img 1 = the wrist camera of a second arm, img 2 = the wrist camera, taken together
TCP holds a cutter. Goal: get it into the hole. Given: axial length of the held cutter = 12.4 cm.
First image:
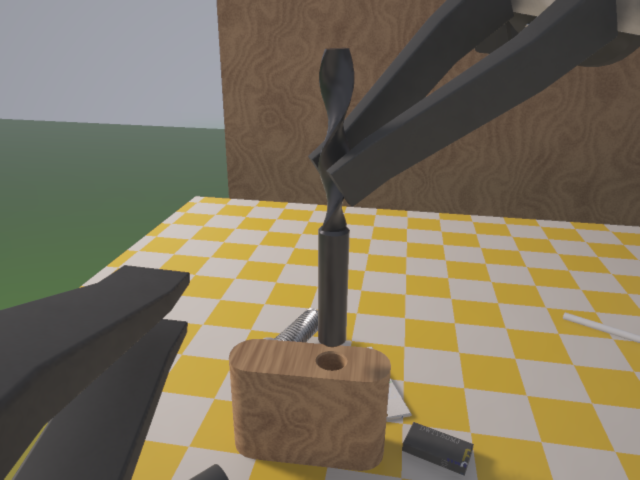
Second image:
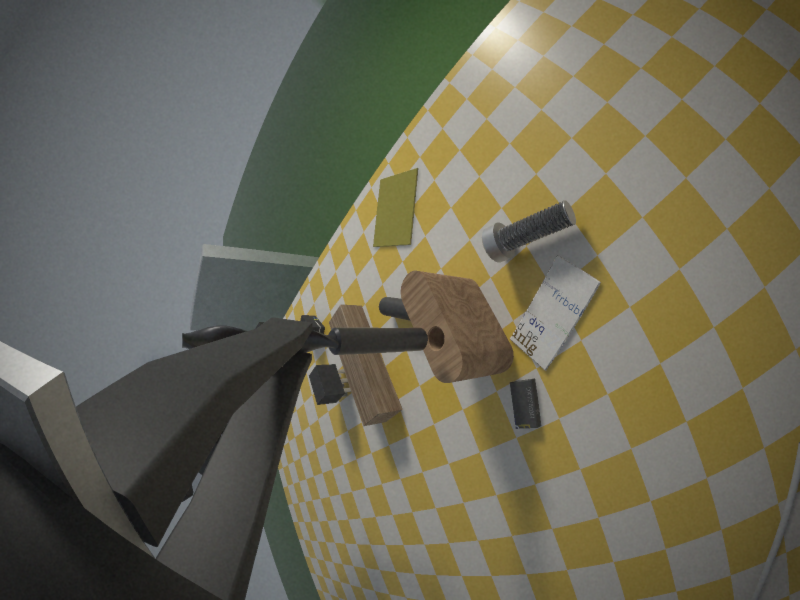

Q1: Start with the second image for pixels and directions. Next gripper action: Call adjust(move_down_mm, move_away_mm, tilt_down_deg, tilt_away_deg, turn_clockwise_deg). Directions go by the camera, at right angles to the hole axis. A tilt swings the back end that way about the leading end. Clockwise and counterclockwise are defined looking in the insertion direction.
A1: adjust(0.0, 0.0, 0, -1, 0)
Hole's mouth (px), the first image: (331, 360)
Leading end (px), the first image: (332, 340)
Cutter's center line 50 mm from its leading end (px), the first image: (333, 240)
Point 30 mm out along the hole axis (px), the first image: (332, 304)
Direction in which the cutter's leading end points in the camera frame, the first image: [-0.01, 0.91, 0.41]
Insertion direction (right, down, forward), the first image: [-0.01, 0.92, 0.40]
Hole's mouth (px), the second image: (435, 338)
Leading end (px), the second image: (421, 339)
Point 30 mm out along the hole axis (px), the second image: (395, 339)
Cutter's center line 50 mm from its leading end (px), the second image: (343, 341)
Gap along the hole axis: 11.2 mm
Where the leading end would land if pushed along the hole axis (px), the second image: (435, 338)
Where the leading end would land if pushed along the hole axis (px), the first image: (331, 360)
